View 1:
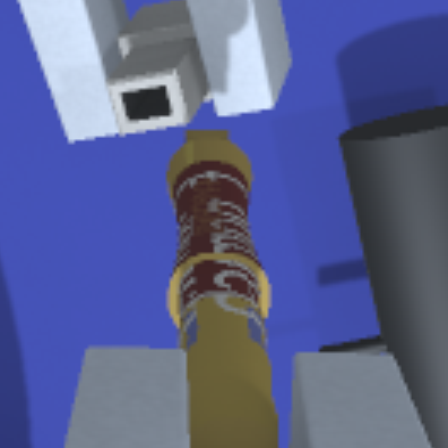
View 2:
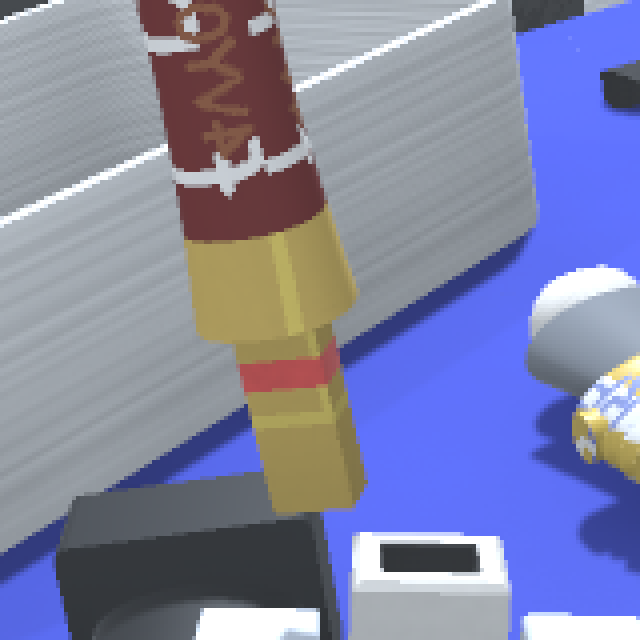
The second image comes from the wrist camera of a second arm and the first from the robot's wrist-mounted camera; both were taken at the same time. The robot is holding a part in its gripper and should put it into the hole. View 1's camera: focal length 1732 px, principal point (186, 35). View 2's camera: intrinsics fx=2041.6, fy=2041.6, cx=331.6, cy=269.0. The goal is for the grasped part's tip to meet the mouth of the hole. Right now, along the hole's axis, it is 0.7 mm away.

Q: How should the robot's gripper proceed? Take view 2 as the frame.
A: Tilt the part's tail end 13.5° right, pivoting on its tip. Turn it 15.8° counterclockwise, as seen from its tail end. Move the part 5.7 mm right and 4.7 mm towards the camera. Then slide it straight in.
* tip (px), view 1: (206, 142)
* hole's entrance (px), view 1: (146, 103)
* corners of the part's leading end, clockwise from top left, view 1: (185, 128), (228, 129), (227, 155), (184, 154)
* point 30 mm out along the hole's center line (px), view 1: (66, 219)
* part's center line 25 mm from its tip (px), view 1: (213, 230)
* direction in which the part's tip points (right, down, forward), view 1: [-0.01, -0.26, 0.97]
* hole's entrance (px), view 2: (429, 557)
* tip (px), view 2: (321, 500)
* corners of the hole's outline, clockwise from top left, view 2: (382, 543), (474, 545), (478, 572), (384, 569)
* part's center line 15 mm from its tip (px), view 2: (259, 235)
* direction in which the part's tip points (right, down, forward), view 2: [0.21, 0.93, 0.32]
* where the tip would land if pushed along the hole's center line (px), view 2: (321, 512)
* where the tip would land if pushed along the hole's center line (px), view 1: (207, 139)
